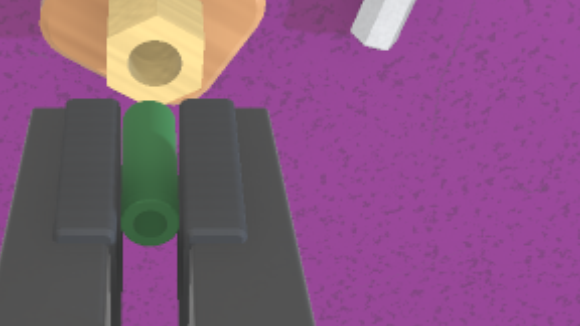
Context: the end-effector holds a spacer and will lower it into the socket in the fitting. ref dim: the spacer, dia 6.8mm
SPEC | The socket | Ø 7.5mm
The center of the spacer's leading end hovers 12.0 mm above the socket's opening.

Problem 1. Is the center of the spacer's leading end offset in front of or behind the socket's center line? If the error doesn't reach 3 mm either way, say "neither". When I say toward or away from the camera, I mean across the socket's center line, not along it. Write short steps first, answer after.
Leading end at [148, 122], socket at [154, 63]
Gap along the axis ≈ 12.0 mm
Pushed straight in, it lands at [148, 72]
Its miss has a component of 8.5 px away from the viewer
Scale that way ≈ 6.16 px/mm
Offset = 8.5 / 6.16 = 1.4 mm
Final answer: neither
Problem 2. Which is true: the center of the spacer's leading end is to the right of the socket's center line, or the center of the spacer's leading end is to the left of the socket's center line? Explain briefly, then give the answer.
Leading end at [148, 122], socket at [154, 63]
Gap along the axis ≈ 12.0 mm
Pushed straight in, it lands at [148, 72]
Its miss has a component of 5.9 px to the left
Scale that way ≈ 7.3 px/mm
Offset = 5.9 / 7.3 = 0.8 mm
Final answer: Left
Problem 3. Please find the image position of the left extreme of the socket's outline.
[127, 63]
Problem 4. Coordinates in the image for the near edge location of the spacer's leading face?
[148, 100]
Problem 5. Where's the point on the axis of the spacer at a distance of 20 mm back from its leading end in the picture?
[150, 216]
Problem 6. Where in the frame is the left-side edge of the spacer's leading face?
[122, 122]
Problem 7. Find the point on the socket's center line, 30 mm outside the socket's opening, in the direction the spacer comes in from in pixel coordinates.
[155, 201]
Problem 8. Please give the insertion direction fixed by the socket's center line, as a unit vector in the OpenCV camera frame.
[0.00, -0.59, 0.81]
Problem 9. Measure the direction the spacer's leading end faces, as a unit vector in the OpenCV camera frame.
[-0.01, -0.56, 0.83]
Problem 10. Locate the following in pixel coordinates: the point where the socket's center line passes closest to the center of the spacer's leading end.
[155, 113]
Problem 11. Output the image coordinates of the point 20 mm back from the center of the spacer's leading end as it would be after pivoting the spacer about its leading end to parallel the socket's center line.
[148, 221]
